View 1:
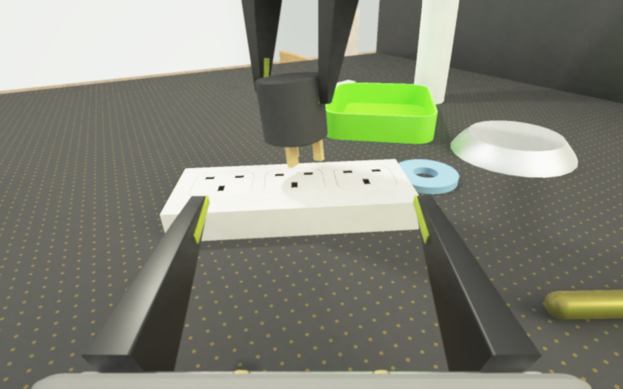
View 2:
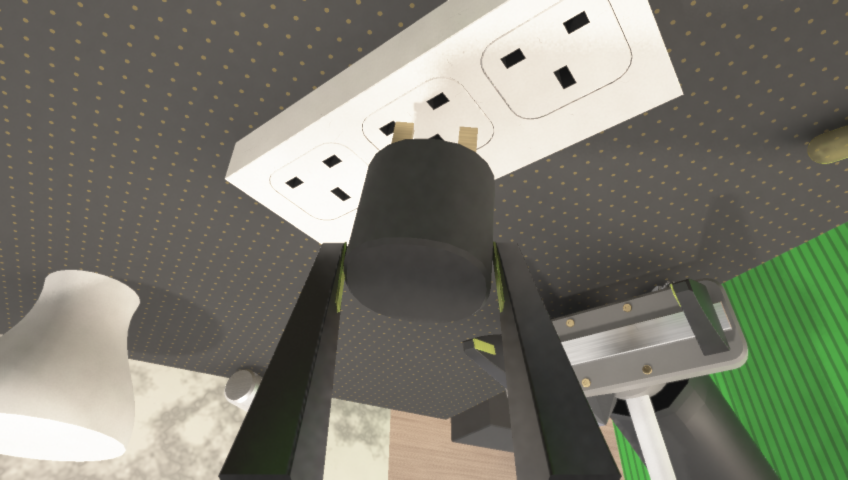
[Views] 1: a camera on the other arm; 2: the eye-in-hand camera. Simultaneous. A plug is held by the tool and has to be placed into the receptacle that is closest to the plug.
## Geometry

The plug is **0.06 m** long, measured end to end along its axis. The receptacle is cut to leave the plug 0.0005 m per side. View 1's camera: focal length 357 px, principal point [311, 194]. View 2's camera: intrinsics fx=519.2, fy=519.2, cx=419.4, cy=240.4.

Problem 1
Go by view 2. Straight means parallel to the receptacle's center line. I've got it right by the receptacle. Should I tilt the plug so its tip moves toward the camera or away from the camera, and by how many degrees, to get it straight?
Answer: Tip toward the camera, 2.1°

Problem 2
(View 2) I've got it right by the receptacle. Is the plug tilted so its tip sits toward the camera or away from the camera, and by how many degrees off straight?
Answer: Tip away from the camera, 2.1°

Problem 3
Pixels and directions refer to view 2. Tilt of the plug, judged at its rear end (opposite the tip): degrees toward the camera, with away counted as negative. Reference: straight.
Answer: 2.1°

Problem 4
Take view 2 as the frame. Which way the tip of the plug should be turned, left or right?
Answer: It should be turned to the left.

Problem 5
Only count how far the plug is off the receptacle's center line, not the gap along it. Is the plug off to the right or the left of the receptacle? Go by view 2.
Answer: It's off to the right.

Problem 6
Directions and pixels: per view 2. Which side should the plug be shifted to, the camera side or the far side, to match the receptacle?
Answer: The far side, 3.3 mm.

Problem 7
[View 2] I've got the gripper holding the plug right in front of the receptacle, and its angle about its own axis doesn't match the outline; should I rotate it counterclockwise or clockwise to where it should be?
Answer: Rotate it 35.8° counterclockwise.

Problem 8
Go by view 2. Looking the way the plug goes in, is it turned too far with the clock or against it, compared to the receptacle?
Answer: With it
